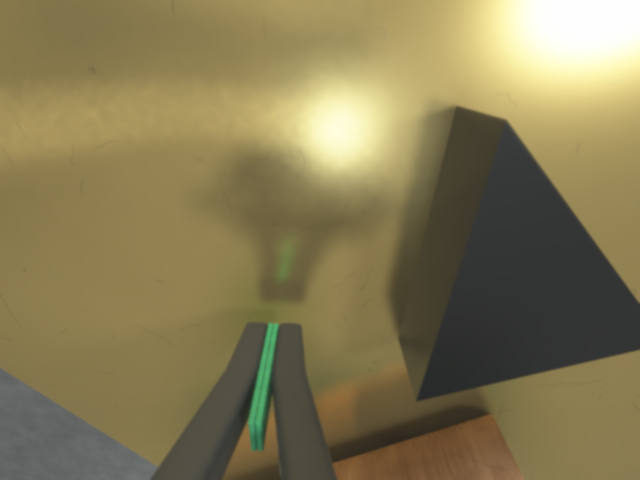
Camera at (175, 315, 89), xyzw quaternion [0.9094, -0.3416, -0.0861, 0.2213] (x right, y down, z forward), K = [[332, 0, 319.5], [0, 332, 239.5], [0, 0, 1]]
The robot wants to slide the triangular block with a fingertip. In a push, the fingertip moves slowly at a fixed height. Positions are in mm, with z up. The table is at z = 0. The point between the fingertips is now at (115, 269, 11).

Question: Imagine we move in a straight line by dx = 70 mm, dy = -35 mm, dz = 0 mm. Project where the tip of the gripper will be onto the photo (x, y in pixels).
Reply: (536, 284)

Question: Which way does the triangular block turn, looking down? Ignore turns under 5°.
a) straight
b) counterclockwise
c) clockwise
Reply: b
